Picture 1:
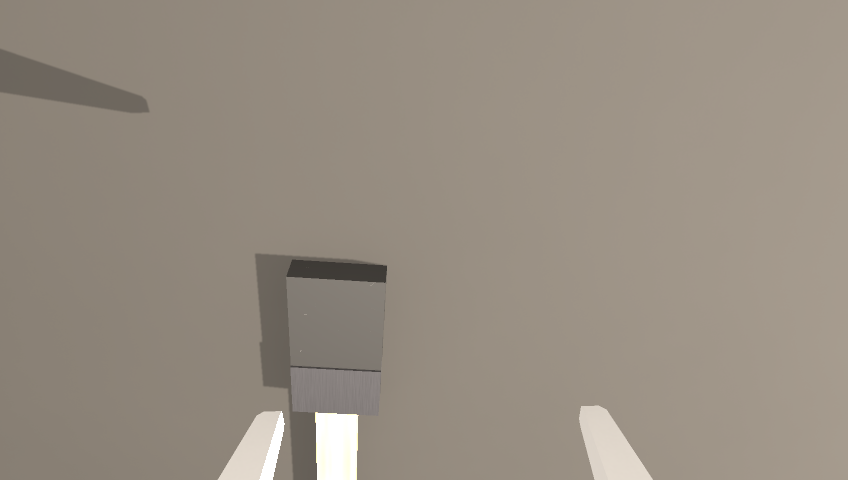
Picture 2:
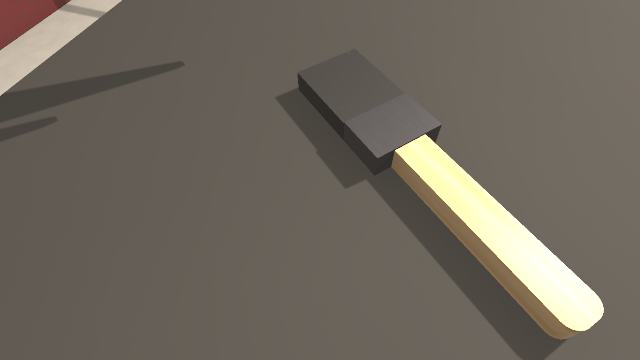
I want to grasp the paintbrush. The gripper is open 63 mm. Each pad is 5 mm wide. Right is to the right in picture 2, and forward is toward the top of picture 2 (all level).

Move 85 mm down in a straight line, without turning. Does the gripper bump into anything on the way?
No
